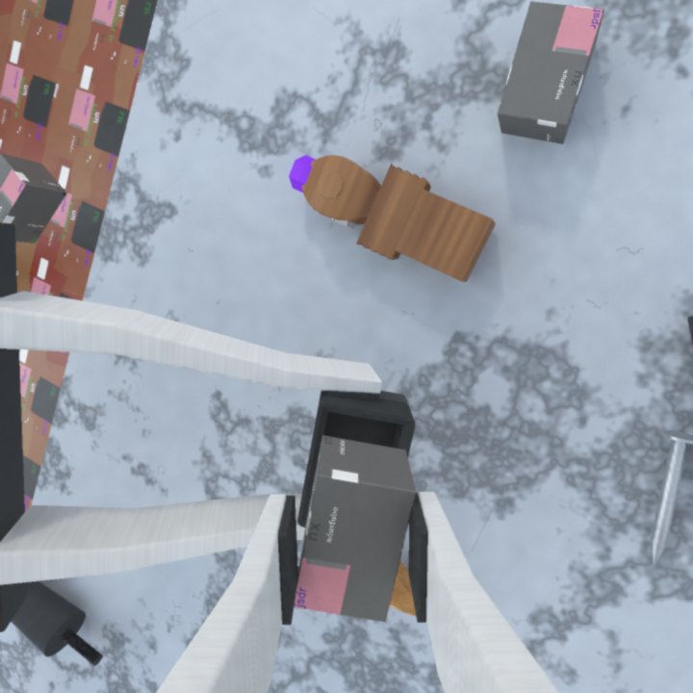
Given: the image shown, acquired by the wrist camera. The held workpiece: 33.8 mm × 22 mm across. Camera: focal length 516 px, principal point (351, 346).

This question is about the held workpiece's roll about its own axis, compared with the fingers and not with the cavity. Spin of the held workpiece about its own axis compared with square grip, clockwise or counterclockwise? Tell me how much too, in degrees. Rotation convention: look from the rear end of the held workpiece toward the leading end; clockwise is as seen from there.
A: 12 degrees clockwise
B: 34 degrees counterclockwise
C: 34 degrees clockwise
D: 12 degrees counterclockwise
A

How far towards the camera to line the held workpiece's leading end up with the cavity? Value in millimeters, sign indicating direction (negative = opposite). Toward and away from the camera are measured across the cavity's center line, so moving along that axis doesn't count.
-2

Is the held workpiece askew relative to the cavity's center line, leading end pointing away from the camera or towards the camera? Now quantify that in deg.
0 degrees

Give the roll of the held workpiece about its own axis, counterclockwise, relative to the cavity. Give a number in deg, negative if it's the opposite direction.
0

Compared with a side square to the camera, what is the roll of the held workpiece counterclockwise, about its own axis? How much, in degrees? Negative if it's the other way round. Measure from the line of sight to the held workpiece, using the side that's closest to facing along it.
-11
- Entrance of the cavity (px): (355, 473)
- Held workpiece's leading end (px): (352, 500)
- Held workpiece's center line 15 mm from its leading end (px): (352, 532)
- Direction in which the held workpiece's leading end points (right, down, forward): [0.00, -0.21, 0.98]
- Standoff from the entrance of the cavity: 20 mm
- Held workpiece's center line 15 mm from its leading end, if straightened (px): (352, 532)
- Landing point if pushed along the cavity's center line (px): (351, 467)
